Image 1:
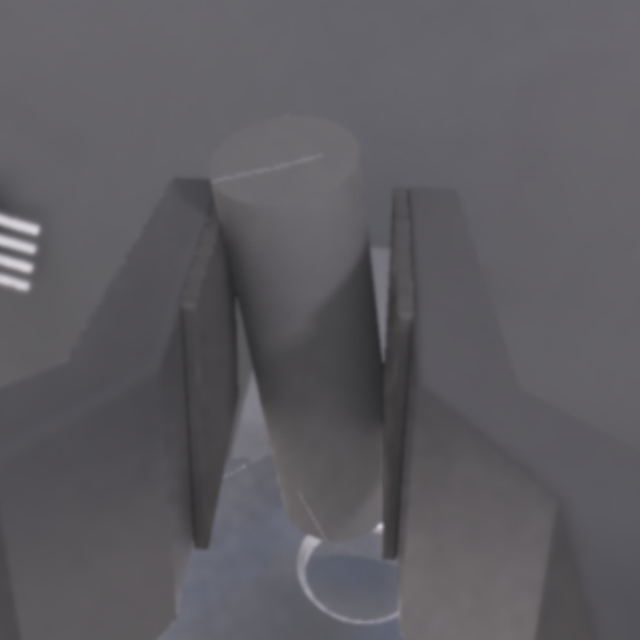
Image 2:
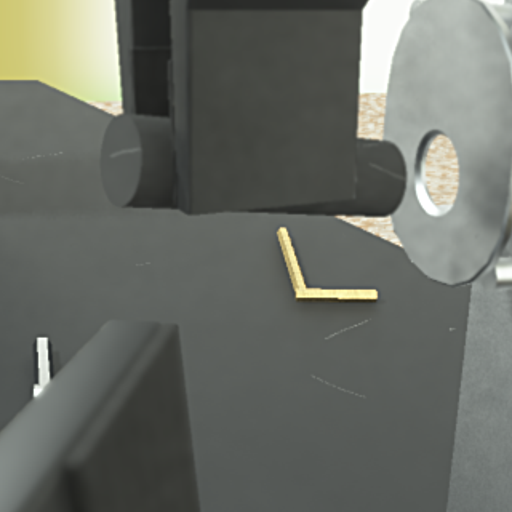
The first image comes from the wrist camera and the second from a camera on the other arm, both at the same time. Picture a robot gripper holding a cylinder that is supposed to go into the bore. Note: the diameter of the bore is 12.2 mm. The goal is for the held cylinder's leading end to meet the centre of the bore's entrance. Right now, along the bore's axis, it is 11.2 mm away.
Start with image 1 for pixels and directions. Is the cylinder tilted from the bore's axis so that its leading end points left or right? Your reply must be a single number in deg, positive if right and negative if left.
8

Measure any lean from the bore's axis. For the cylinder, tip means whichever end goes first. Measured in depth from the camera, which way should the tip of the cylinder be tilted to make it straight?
Toward the camera

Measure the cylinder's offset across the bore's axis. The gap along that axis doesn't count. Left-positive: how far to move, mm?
-2.9 mm

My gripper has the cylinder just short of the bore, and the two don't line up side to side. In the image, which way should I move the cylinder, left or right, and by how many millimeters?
Right, 2.9 mm
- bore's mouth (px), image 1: [361, 565]
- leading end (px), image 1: [339, 489]
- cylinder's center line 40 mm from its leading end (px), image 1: [287, 178]
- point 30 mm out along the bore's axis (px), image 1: [379, 348]
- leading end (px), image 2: [382, 179]
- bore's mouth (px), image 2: [435, 172]
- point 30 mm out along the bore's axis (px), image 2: [259, 179]
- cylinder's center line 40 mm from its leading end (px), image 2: [135, 161]
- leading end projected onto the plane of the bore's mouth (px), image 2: [445, 176]
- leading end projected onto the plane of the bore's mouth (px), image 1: [334, 562]
